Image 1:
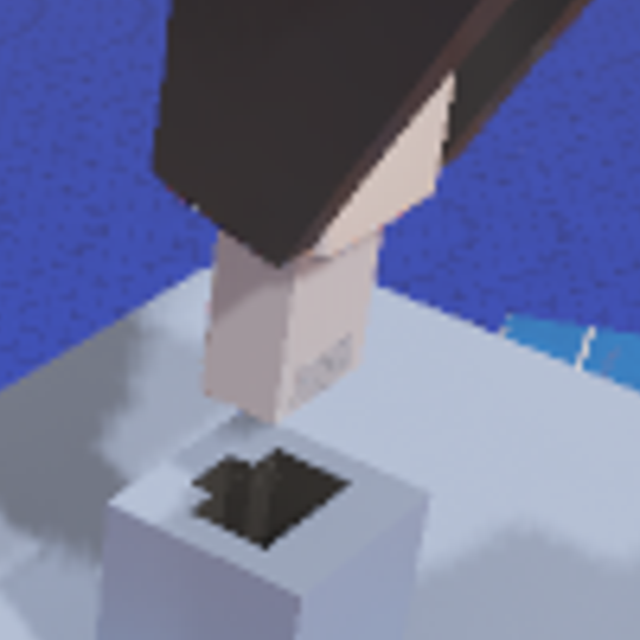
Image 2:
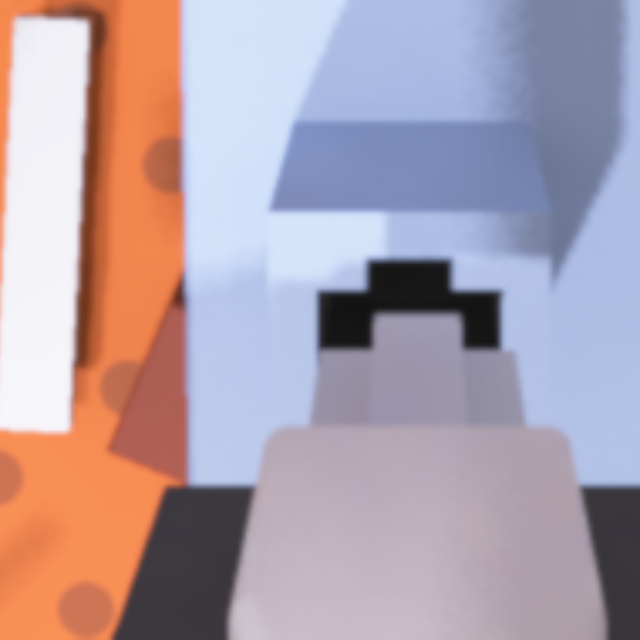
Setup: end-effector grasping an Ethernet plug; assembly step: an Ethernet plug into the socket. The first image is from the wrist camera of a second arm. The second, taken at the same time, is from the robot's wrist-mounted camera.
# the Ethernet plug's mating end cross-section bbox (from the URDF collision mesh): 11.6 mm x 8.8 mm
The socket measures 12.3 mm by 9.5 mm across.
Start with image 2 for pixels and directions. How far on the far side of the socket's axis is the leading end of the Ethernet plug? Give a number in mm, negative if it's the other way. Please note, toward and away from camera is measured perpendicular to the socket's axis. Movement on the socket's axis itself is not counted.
-0.9
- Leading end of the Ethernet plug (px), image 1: (280, 381)
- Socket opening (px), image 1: (271, 497)
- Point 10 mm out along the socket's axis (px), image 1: (286, 386)
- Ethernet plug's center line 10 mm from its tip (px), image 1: (297, 262)
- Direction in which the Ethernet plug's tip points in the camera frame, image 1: [-0.07, 0.78, 0.62]
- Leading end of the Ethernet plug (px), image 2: (417, 401)
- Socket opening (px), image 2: (409, 343)
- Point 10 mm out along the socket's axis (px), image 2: (408, 417)
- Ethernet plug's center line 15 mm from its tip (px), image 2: (417, 544)
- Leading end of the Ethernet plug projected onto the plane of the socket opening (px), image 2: (417, 330)
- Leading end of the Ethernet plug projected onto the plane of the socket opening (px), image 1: (266, 490)
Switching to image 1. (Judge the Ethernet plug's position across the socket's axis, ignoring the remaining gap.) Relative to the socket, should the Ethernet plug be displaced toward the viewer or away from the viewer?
Toward the viewer
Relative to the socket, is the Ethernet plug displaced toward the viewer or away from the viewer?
Away from the viewer
